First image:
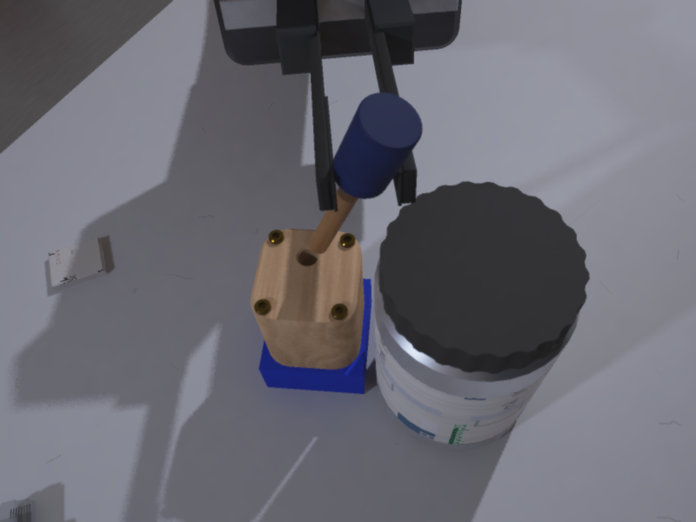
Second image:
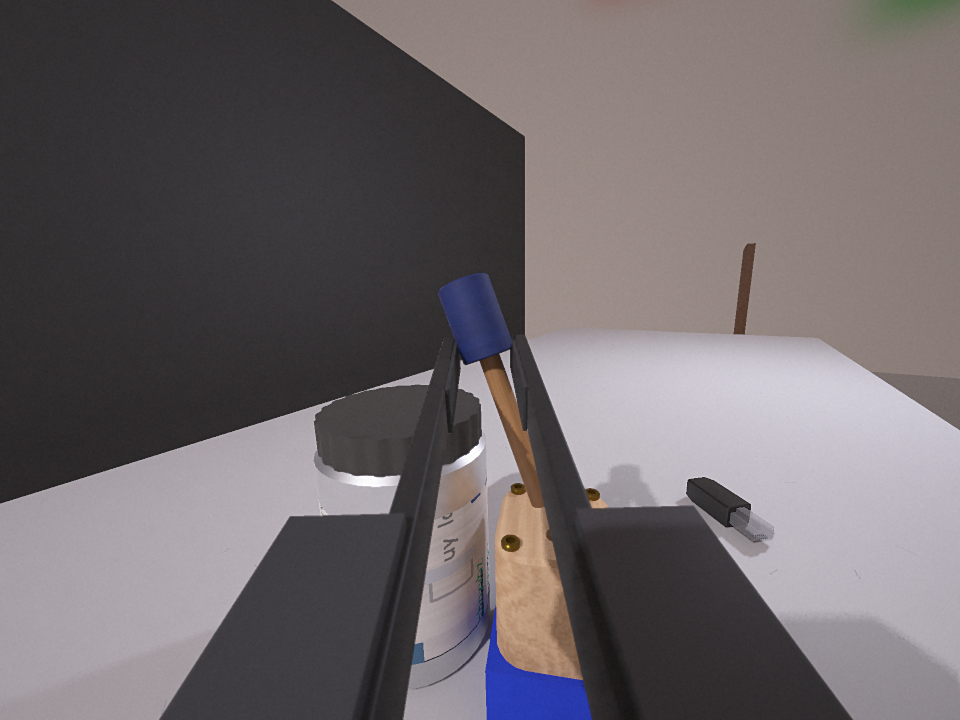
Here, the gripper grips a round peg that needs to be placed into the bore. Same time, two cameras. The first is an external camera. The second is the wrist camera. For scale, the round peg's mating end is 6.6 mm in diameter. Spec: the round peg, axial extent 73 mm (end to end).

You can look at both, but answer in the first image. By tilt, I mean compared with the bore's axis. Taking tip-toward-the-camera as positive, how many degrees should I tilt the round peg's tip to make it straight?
12.5 degrees
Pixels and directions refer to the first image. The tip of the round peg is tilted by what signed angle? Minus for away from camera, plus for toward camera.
-12.5°
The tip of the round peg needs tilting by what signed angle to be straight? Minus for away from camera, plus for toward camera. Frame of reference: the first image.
+12.5°
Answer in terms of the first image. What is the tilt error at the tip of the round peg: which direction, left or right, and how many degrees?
Left, 17.2°
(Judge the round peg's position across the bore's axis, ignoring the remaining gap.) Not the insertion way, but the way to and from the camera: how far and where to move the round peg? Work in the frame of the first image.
2.4 mm farther from the camera
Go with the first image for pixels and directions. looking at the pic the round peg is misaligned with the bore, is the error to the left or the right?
to the right
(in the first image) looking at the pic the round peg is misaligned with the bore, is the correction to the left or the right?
to the left
